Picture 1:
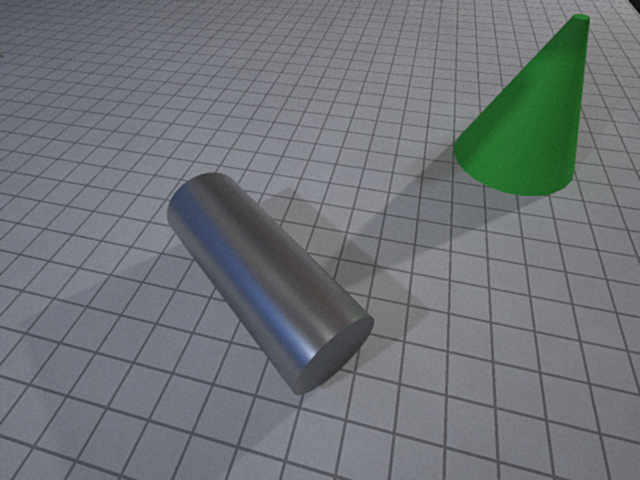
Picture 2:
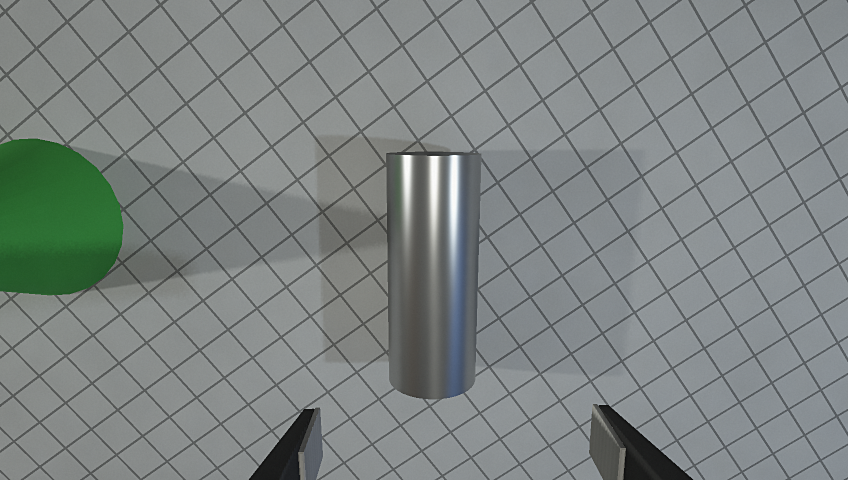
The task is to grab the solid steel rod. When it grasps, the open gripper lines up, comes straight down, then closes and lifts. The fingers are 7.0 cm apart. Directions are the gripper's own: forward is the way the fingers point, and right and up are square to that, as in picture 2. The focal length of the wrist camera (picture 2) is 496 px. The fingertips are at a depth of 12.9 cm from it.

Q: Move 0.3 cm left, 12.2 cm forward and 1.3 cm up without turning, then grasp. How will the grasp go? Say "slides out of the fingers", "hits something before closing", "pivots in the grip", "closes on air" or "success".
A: success

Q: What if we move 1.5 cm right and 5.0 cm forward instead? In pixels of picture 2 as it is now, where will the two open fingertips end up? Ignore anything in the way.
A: [390, 348] and [584, 346]

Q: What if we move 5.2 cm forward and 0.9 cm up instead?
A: [348, 324] and [543, 321]

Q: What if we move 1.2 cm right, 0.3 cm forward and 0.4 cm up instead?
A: [368, 412] and [632, 409]

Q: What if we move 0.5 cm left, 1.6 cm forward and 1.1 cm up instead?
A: [312, 364] and [556, 361]

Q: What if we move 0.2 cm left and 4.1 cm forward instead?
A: [338, 360] and [544, 358]
